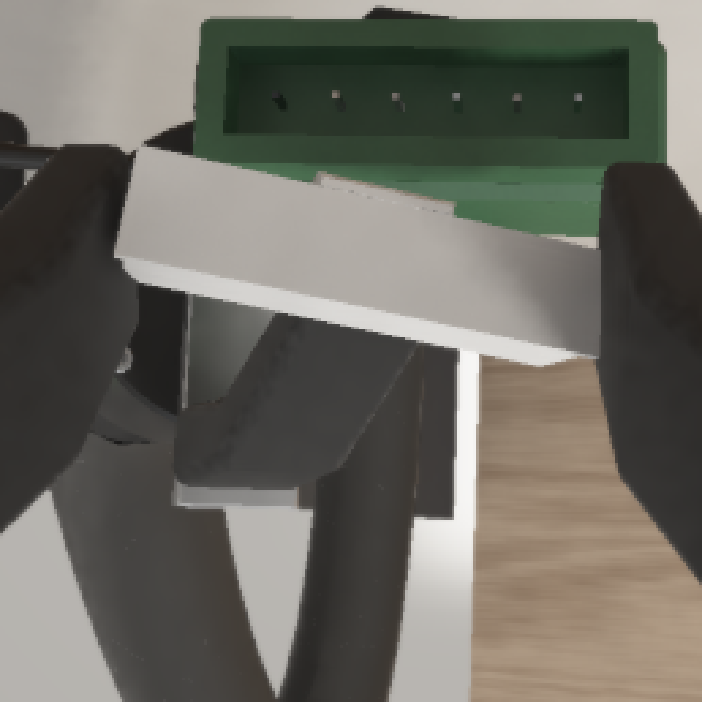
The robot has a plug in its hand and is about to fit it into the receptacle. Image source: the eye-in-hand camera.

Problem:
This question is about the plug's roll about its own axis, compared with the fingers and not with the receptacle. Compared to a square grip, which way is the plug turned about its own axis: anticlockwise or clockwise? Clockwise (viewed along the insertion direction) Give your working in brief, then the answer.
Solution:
Across its leading end, its midline runs from (133, 233) to (546, 322)
Square in the fingers, that would run from (129, 265) to (549, 291)
So it's rolled about 9° clockwise
So: Clockwise
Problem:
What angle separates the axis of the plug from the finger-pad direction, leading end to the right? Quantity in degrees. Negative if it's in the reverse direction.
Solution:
-12
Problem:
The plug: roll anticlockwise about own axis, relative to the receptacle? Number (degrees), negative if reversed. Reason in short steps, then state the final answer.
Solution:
Across its leading end, its midline runs from (133, 233) to (546, 322)
Matched to the receptacle, that would run from (129, 265) to (549, 292)
So it's rolled about 9° clockwise
So: -9
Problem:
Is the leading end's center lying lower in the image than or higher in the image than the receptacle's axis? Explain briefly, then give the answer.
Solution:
Leading end at (346, 279), receptacle at (424, 91)
Gap along the axis ≈ 5.9 mm
Pushed straight in, it lands at (354, 288)
Its miss has a component of 195.9 px toward the bottom of the picture
Scale that way ≈ 10.11 px/mm
Offset = 195.9 / 10.11 = 19.4 mm
So: Lower
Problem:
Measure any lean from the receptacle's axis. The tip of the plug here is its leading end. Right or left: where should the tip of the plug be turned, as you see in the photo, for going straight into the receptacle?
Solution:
right
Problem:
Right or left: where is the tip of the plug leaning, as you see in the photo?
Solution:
left
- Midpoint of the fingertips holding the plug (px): (365, 248)
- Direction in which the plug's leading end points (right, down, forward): [-0.21, 0.13, 0.97]
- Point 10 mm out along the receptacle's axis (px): (415, 60)
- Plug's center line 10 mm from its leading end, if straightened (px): (329, 261)
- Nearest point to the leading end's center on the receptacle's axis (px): (419, 73)
